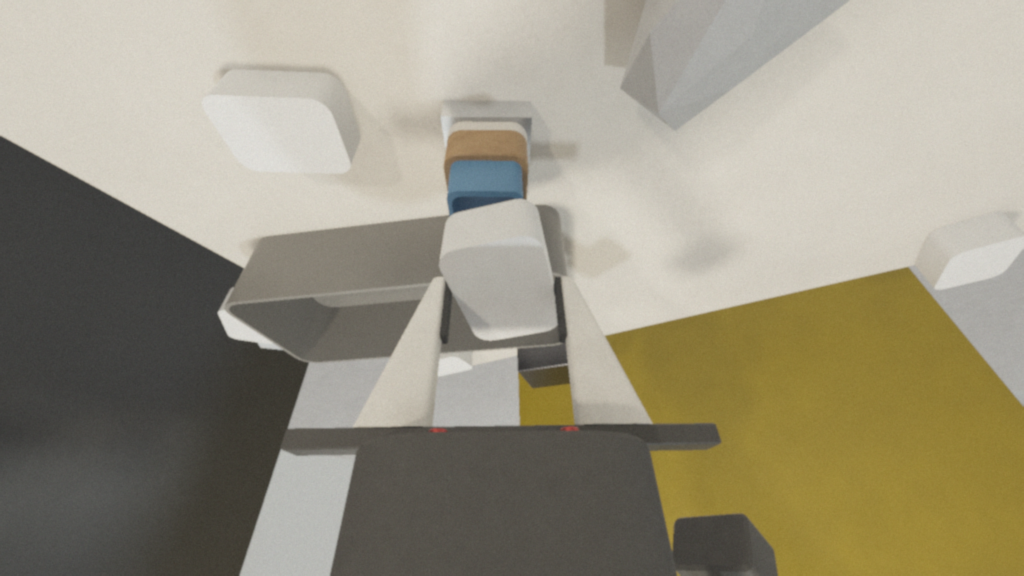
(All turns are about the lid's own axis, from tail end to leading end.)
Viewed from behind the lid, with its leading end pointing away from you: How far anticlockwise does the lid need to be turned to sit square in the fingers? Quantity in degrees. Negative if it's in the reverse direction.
-14
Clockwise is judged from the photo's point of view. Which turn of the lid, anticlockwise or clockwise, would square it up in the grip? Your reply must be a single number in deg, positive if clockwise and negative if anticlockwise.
14
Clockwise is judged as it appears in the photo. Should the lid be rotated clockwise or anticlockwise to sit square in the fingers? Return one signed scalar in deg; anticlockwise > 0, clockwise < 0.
-14
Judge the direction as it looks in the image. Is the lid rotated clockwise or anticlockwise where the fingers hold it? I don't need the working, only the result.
Anticlockwise
